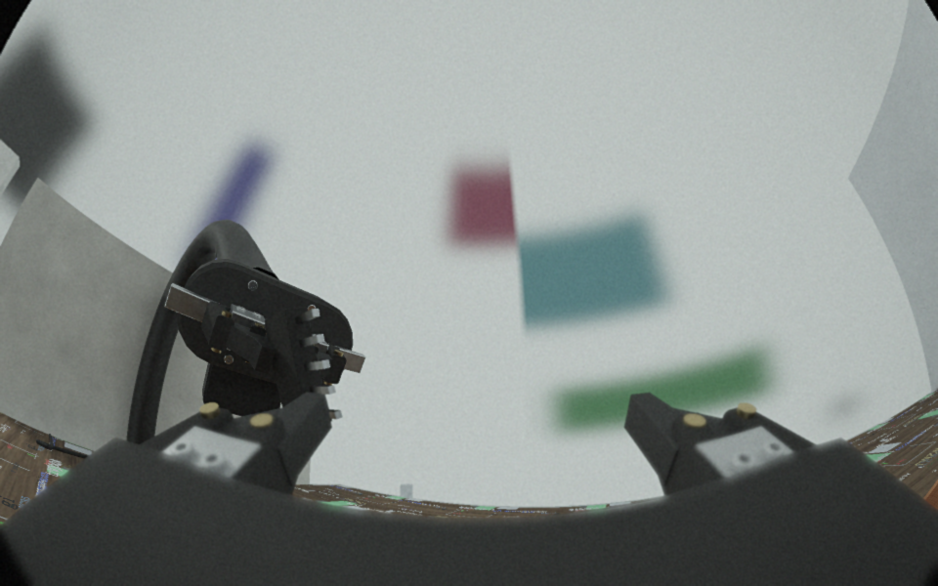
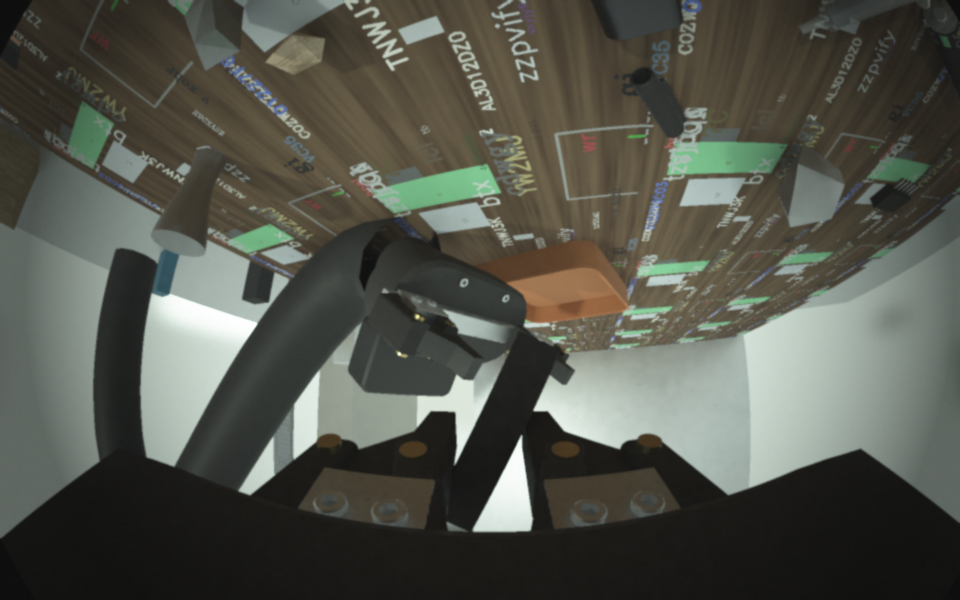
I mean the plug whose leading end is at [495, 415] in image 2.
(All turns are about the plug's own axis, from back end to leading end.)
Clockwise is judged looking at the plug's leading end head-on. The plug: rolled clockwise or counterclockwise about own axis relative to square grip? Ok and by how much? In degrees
25° counterclockwise

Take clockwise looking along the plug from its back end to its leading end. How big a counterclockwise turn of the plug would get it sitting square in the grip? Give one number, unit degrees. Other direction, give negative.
25
